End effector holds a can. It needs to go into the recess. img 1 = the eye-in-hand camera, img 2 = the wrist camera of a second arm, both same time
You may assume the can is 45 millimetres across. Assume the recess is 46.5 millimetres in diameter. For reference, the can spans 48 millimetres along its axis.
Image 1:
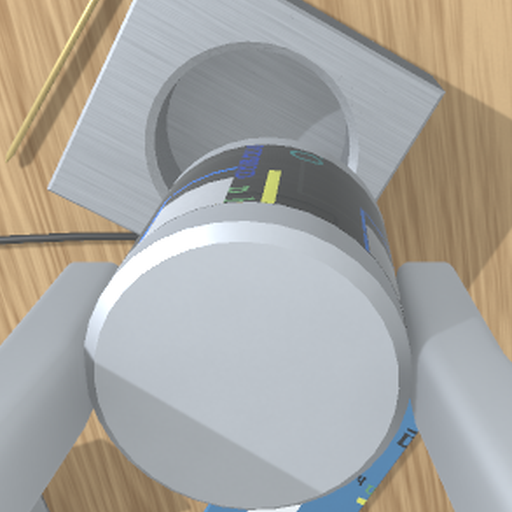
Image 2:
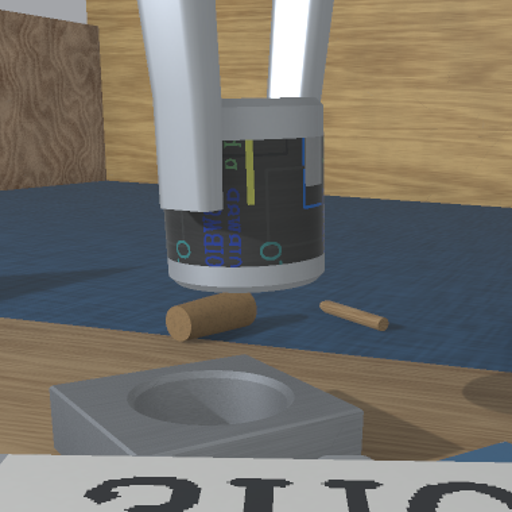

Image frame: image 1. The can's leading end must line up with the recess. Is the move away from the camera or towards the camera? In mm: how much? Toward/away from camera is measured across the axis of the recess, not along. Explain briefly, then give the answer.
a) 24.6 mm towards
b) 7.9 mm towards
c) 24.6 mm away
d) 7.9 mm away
Image 1: leading end at [271, 247], recess at [251, 150]
Image 2: leading end at [247, 277], recess at [211, 395]
Let g be the gap along the axis, d the offset away from image 1's camera, and s the offset to the right in image 1
s ≈ 7.4 mm
In image 1 it looks 17.5 mm out along the axis: 0.29 g + 0.95 d - 0.07 s = 17.5
In image 2 it looks 34.0 mm out along the axis: 0.94 g - 0.22 d + 0.24 s = 34.0
Solving: g = 36.1 mm, d = 7.9 mm
=> b

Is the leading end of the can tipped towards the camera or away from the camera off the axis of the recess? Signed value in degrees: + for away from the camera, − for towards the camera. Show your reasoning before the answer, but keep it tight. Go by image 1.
If it were straight, the can would be seen about 24° from end-on
It's seen about 22° from end-on
Its back end leans 24 - 22 = 2° towards the camera, so its leading end points away from the camera
=> 2
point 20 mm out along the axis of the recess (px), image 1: [245, 177]
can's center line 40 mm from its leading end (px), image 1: [251, 352]
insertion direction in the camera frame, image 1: [0.00, -0.36, 0.93]
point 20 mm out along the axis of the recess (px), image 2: [210, 331]
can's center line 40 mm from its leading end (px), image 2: [241, 132]
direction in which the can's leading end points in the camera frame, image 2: [0.02, 0.94, 0.35]
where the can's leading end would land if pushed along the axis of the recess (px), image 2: [246, 394]
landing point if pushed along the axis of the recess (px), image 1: [277, 186]
